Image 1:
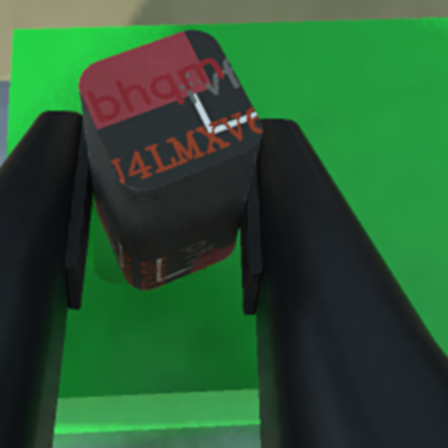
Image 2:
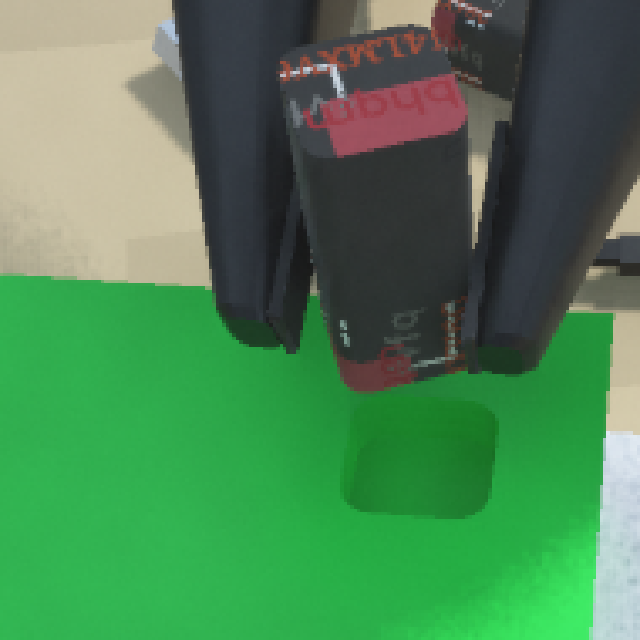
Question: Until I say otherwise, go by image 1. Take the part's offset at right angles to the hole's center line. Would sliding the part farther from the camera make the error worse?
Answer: No
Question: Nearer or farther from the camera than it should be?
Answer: nearer
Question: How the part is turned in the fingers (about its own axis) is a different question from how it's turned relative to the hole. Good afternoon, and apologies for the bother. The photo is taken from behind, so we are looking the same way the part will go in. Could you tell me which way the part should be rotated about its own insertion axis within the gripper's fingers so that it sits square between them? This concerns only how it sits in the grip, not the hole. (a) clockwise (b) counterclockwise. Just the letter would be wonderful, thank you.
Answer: a
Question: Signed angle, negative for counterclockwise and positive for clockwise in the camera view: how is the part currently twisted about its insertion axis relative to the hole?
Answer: -21°
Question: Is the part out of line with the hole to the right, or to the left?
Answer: right
